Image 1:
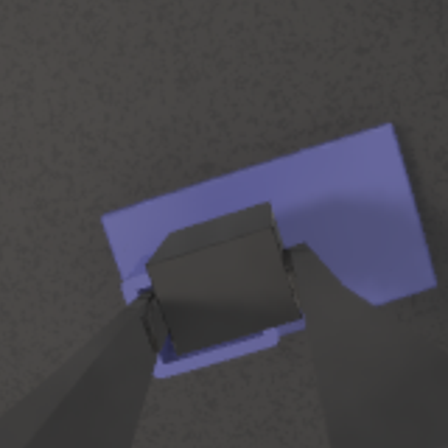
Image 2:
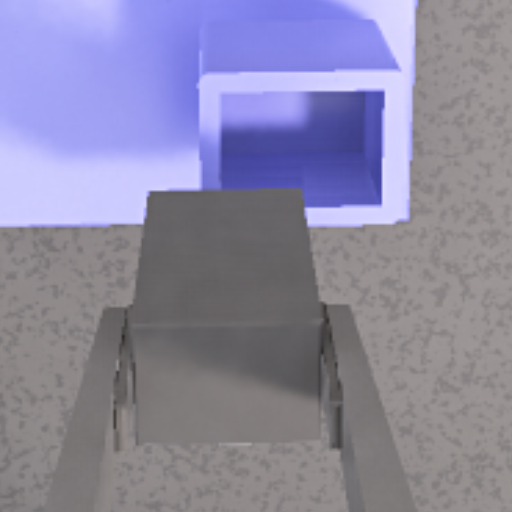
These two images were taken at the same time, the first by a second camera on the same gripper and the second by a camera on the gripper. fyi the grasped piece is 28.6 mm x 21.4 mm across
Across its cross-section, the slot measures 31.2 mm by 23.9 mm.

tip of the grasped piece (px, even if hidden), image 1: (231, 253)
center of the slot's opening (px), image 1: (200, 313)
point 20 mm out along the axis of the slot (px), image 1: (194, 334)
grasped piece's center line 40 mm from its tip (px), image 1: (225, 286)
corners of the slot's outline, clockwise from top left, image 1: (136, 290), (238, 258), (264, 335), (163, 364)
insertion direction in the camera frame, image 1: [0.04, -0.16, 0.99]
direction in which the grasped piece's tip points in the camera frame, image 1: [0.05, -0.15, 0.99]
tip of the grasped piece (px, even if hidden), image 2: (225, 239)
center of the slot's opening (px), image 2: (301, 150)
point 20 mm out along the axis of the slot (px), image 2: (310, 195)
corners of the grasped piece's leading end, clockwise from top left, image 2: (151, 191), (298, 189), (298, 286), (154, 288)
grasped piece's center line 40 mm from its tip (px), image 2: (227, 363)
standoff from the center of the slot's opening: 6.4 mm
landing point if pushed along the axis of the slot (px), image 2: (225, 224)
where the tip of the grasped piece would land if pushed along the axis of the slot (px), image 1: (232, 248)
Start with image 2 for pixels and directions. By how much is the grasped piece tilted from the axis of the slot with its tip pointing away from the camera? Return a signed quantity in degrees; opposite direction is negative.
-0.9
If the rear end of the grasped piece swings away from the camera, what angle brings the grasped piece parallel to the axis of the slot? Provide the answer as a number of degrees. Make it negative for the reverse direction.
-0.9
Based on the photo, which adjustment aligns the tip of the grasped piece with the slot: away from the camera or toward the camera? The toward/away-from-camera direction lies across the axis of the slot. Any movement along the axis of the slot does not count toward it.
toward
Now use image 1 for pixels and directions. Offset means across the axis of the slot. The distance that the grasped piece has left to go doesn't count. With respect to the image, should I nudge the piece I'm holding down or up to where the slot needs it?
down
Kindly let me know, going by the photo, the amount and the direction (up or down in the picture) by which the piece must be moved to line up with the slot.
Down, 19.1 mm
